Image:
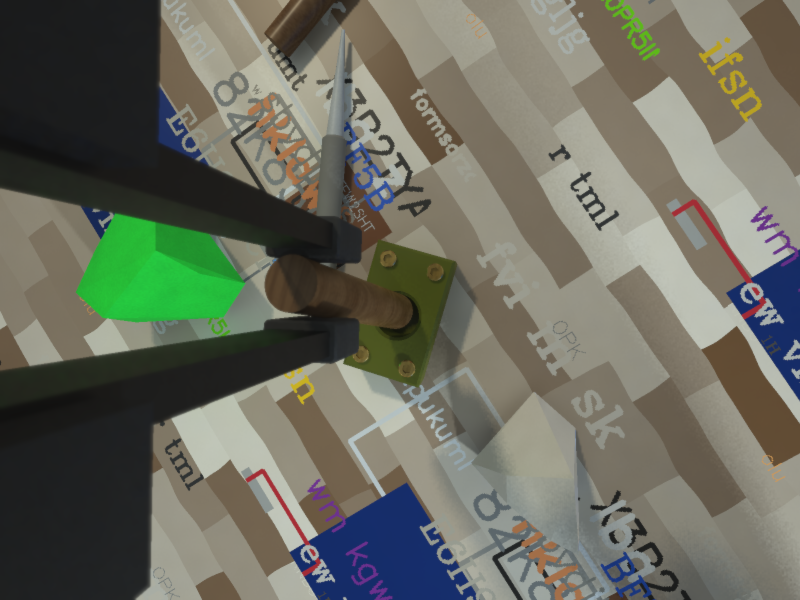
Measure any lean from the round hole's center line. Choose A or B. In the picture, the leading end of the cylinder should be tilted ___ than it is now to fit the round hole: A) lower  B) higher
B
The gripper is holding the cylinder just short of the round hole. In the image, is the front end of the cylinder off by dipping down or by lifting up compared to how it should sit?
down
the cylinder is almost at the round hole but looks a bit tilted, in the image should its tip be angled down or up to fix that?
its tip should be angled up.
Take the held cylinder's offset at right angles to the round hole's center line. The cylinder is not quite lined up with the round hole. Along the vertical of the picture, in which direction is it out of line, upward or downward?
Upward
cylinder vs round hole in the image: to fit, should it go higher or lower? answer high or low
low
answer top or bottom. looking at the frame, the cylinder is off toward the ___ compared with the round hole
top
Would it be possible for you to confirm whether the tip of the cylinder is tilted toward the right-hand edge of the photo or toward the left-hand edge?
It is tilted toward the right-hand edge.
